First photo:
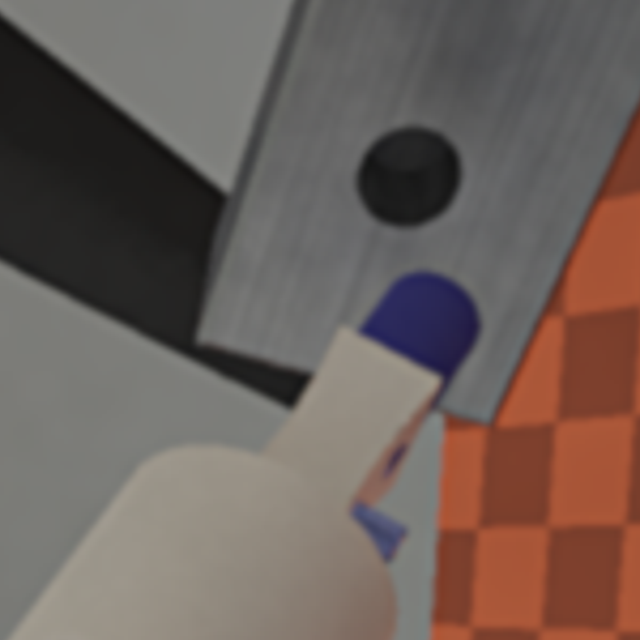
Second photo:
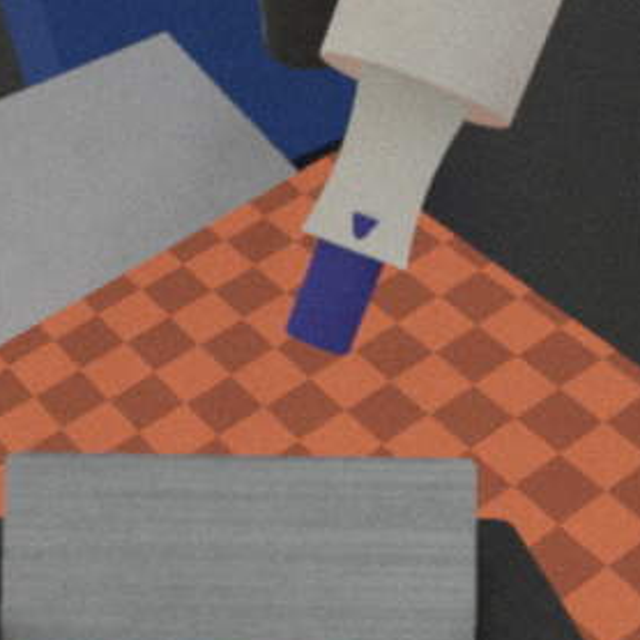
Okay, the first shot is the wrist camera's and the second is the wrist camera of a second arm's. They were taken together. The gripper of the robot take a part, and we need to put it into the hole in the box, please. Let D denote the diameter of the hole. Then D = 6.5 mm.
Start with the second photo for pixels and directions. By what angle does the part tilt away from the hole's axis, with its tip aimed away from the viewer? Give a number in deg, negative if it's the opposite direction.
19.5

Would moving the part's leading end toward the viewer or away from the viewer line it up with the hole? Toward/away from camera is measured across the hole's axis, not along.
toward

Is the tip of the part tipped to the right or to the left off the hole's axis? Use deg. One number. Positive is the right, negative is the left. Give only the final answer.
-20.3

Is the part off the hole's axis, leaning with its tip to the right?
no

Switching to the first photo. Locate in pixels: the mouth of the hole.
(409, 178)

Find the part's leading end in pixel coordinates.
(434, 313)

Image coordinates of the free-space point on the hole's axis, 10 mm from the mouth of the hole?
(407, 249)

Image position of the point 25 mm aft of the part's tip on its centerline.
(234, 600)

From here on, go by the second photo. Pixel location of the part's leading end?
(315, 343)

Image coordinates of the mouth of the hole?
(286, 467)

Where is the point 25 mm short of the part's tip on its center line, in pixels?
(426, 59)

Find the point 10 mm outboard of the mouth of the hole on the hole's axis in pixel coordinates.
(288, 354)

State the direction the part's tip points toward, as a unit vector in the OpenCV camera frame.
[-0.34, 0.89, 0.31]

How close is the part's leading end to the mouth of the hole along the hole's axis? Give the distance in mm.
11.6 mm

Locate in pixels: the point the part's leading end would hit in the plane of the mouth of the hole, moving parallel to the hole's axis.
(313, 471)

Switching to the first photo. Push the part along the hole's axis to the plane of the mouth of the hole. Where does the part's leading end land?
(434, 228)
